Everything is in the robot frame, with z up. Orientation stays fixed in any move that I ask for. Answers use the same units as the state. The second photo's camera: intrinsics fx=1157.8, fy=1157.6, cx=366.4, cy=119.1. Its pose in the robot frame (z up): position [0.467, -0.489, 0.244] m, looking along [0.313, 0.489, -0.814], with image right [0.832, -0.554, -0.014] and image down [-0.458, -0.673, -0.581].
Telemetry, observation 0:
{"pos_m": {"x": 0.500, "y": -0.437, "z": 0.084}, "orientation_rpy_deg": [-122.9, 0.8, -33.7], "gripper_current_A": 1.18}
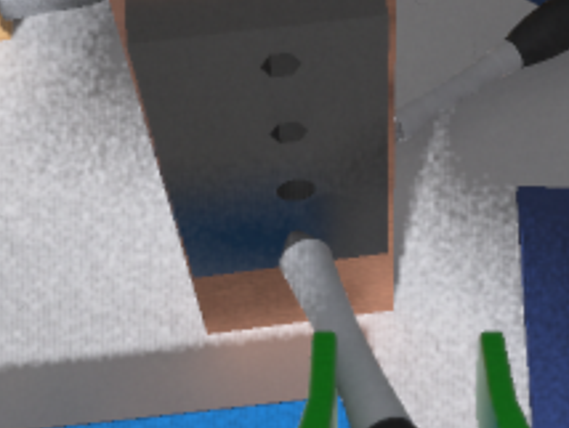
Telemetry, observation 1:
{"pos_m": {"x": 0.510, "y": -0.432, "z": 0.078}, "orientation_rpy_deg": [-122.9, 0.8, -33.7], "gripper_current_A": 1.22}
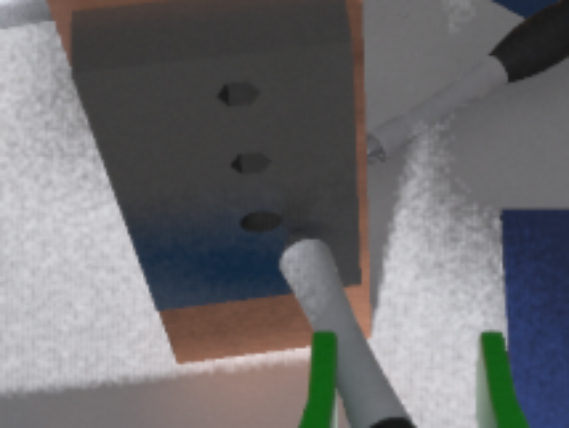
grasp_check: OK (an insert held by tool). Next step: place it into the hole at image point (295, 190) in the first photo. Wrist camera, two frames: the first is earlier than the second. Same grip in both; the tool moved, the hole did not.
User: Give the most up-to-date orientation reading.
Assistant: [-122.9, 0.8, -33.7]
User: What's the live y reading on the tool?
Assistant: -0.432 m
